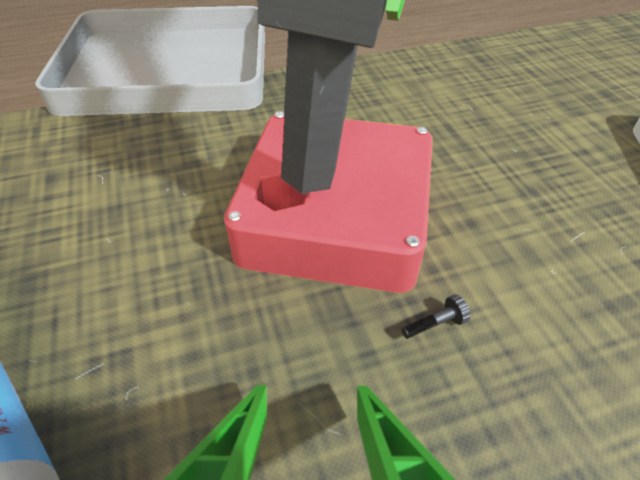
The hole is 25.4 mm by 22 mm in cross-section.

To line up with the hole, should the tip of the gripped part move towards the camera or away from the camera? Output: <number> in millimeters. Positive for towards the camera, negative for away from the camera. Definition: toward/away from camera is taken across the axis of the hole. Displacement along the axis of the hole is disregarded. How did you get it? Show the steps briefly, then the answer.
Bottom at [308, 174], hole at [281, 190]
Gap along the axis ≈ 11.9 mm
Pushed straight in, it lands at [309, 195]
Its miss has a component of 6.6 px towards the camera
Scale that way ≈ 1.55 px/mm
Offset = 6.6 / 1.55 = 4.3 mm
Final answer: -4.3

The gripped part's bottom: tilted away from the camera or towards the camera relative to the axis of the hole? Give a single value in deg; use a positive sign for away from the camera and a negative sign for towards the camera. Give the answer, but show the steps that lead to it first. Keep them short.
If it were straight, the gripped part would be seen about 50° from end-on
It's seen about 48° from end-on
Its rear end leans 50 - 48 = 2° towards the camera, so its bottom points away from the camera
Final answer: 2

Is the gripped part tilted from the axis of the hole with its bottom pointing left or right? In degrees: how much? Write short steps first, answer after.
Bottom at [308, 174]
50 mm back along its center line: [321, 63]
If it were straight, that would be at [306, 59]
The difference has a component of 14.4 px right
At about 2.97 px/mm, that's 14.4 / 2.97 = 4.8 mm
Its rear end leans asin(4.8 / 50) = 6° that way, so its bottom points left
Final answer: 6 degrees left

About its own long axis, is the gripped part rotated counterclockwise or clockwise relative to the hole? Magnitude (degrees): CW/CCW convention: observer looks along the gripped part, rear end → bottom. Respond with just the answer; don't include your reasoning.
1 degree clockwise
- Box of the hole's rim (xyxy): [254, 172, 308, 209]
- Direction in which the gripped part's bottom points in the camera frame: [-0.10, 0.63, 0.77]
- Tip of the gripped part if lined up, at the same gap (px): [279, 168]
